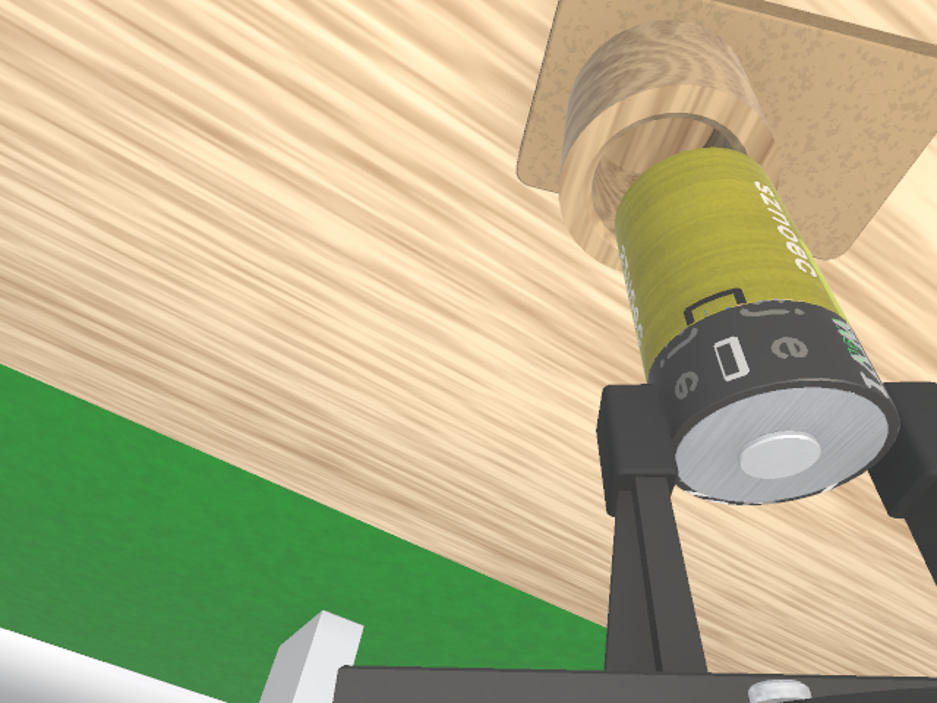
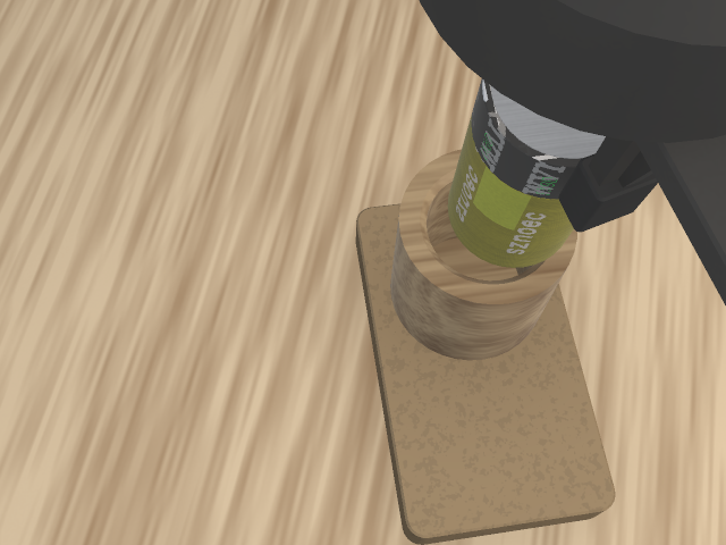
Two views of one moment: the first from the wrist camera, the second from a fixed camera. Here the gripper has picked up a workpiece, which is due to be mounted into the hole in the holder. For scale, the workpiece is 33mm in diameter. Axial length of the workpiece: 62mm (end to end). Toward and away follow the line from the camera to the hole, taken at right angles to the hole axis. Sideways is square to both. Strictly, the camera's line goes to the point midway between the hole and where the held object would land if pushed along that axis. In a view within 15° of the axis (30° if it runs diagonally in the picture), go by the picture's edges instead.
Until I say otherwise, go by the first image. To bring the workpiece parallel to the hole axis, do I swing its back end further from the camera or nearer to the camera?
Nearer

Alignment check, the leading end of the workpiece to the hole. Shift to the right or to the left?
Left

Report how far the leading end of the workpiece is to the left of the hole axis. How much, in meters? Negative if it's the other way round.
-0.0048

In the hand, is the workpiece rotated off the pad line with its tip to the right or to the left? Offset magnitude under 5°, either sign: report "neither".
neither

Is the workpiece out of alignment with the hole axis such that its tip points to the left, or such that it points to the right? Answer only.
Left

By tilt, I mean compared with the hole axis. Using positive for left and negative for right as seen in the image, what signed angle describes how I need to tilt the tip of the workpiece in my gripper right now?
-5°
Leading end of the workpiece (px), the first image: (691, 216)
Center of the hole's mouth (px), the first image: (664, 191)
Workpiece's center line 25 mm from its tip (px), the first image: (719, 292)
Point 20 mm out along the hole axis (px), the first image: (671, 239)
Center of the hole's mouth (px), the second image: (488, 222)
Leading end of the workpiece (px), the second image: (510, 208)
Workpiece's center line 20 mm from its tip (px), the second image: (525, 176)
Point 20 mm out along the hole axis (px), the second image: (500, 184)
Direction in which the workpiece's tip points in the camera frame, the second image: [-0.01, 0.31, 0.95]
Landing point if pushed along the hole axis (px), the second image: (501, 233)
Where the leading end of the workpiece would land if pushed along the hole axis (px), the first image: (685, 185)

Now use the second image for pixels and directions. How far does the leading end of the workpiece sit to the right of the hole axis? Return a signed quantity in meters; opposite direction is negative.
0.0044

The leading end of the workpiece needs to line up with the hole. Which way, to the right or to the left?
Left
